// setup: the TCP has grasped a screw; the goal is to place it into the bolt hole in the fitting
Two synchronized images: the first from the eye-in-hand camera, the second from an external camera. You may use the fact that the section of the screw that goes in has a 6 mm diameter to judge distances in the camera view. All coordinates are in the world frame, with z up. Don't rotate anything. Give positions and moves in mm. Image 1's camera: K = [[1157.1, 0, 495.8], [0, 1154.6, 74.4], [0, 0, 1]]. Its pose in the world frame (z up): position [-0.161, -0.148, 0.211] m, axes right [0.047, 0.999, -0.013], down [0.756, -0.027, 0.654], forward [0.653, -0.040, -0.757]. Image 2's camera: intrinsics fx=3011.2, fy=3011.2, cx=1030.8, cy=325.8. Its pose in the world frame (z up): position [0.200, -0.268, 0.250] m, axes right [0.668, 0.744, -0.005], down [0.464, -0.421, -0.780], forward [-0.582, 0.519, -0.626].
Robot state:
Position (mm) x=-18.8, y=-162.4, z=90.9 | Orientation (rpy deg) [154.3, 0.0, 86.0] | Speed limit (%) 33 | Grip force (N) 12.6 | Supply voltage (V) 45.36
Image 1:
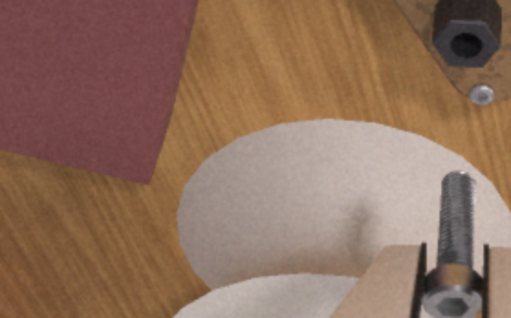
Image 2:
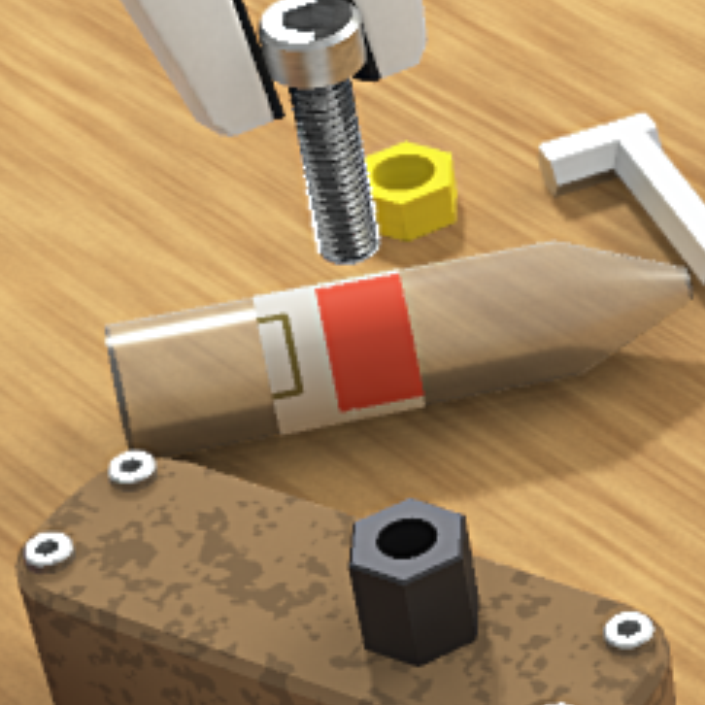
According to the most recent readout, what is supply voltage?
45.36 V
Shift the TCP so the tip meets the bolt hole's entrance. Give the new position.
x=-18.0, y=-162.4, z=53.2
